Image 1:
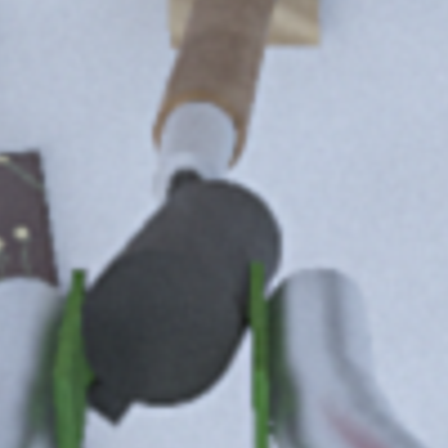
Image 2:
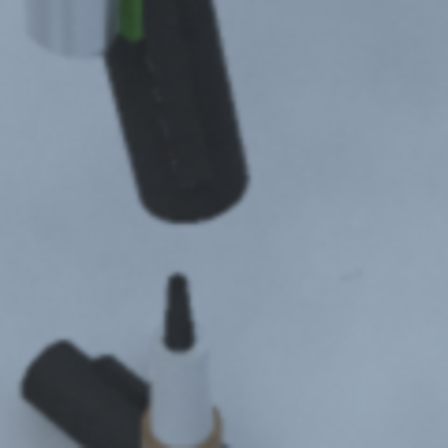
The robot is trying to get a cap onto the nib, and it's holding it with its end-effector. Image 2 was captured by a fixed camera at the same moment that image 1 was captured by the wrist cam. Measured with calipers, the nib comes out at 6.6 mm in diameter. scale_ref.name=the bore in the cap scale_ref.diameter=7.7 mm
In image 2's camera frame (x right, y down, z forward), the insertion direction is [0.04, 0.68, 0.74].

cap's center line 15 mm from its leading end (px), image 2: (167, 69)
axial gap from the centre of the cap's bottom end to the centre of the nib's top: 9.9 mm
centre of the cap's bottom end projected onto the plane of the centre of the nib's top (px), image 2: (195, 251)
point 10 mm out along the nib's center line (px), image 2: (175, 215)
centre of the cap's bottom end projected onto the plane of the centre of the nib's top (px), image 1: (223, 206)
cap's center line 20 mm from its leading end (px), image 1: (186, 289)
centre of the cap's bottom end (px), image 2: (193, 186)

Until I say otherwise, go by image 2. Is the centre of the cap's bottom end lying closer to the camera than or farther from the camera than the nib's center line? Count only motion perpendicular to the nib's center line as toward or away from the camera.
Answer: farther

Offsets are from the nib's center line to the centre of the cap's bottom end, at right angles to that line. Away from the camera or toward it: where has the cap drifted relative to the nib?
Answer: Away from it

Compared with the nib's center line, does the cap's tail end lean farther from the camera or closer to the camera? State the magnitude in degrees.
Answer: 6° farther

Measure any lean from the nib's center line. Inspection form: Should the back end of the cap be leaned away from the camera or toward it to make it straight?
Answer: The back end should be leaned 6° toward the camera.

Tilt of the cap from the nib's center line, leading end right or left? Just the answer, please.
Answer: right
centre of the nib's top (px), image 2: (177, 281)
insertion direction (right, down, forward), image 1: [0.04, -0.32, 0.95]
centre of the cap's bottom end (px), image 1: (215, 245)
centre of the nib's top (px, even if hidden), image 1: (176, 221)
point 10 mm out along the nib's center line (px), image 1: (166, 261)
